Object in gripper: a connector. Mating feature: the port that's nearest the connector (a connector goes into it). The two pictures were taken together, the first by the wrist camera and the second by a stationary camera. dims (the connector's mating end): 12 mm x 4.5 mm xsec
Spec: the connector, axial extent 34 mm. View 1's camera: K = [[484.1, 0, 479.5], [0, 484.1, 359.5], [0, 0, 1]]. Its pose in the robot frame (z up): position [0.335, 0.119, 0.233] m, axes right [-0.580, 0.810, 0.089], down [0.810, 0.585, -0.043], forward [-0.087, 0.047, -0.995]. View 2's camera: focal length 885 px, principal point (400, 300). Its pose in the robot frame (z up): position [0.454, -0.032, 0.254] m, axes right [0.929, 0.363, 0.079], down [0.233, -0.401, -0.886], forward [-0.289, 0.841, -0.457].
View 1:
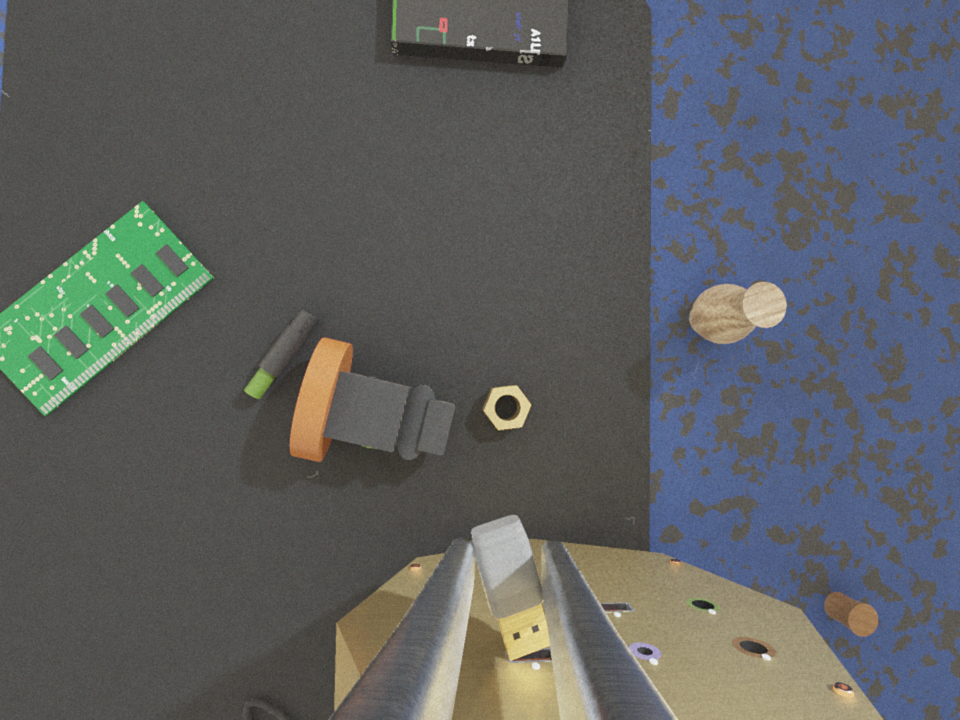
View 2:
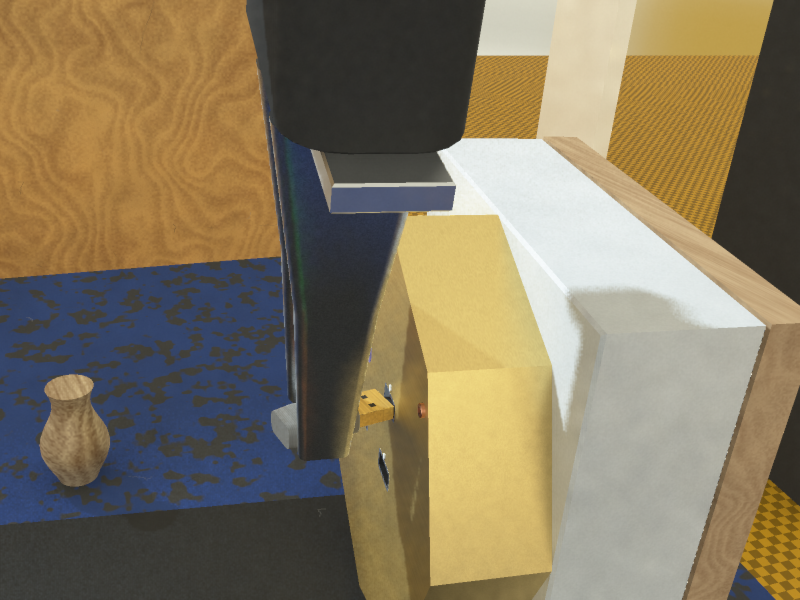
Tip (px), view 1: (529, 648)
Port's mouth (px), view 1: (531, 655)
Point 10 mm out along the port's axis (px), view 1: (532, 617)
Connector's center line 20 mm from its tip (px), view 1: (509, 576)
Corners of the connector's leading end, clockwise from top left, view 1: (506, 652), (547, 636), (552, 645), (510, 661)
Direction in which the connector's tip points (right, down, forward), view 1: [0.27, 0.96, -0.01]
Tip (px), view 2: (384, 403)
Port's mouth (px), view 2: (389, 402)
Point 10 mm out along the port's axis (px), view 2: (357, 404)
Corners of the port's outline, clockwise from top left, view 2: (385, 384), (394, 407), (393, 420), (384, 397)
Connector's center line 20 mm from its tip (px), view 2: (325, 418)
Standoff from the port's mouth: 1.8 mm
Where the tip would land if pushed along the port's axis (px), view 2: (390, 403)
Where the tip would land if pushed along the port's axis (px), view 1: (529, 655)
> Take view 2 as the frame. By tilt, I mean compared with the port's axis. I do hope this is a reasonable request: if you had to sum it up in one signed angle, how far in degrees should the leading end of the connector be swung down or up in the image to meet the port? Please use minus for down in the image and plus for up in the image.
-9°
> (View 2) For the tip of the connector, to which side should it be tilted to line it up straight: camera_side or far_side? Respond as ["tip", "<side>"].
["tip", "camera_side"]
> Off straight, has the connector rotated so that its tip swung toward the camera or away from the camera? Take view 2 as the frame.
Away from the camera
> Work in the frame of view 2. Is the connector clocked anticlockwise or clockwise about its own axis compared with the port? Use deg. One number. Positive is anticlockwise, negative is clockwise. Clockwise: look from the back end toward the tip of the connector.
4
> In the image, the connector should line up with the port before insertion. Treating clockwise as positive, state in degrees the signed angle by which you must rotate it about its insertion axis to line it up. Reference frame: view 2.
+4°
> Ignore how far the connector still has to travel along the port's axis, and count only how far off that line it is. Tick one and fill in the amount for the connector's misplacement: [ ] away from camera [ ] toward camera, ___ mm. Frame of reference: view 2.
Toward camera, 0.6 mm
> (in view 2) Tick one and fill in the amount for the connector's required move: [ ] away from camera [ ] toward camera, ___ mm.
Away from camera, 0.6 mm
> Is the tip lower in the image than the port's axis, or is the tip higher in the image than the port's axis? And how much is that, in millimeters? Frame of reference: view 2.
Lower, 0.2 mm
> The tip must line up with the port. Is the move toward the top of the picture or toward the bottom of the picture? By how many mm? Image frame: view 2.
Up, 0.2 mm
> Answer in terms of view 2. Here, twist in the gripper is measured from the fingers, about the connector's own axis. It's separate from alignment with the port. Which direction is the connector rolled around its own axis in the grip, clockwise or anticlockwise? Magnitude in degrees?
Anticlockwise, 13°
